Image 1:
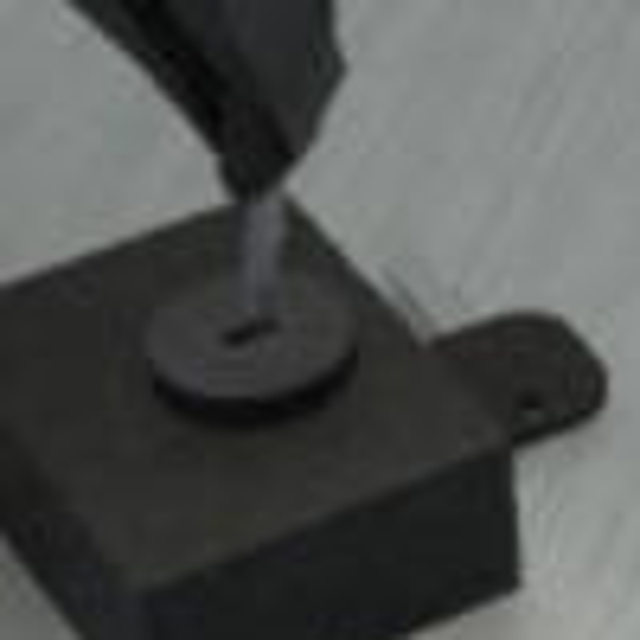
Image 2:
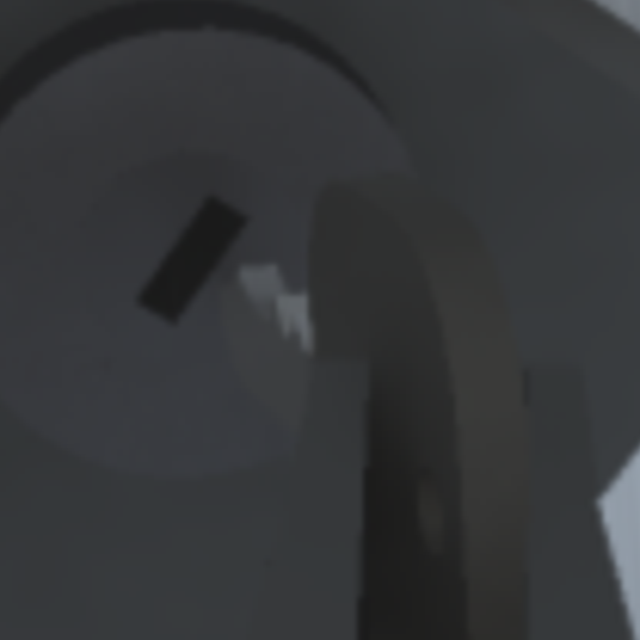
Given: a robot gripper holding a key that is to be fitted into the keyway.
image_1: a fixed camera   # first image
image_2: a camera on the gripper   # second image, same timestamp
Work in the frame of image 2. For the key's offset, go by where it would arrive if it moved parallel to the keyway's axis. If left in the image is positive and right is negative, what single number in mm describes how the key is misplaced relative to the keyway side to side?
-1.6 mm

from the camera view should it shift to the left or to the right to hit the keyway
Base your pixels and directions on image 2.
to the left

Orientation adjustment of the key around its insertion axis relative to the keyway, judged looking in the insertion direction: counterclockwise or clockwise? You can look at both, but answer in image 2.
clockwise

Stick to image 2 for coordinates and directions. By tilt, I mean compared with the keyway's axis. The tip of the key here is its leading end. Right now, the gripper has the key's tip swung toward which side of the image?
Left

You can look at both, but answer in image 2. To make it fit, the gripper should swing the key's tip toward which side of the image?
Right

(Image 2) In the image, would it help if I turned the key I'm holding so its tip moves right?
Yes

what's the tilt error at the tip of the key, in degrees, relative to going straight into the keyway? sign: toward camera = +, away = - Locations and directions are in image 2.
-8°

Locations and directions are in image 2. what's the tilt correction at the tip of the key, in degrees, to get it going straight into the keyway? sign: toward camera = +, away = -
+8°

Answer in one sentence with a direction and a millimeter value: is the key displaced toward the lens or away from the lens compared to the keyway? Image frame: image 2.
It is displaced 2.0 mm away from the lens.

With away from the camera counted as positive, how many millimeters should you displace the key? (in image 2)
-2.0 mm
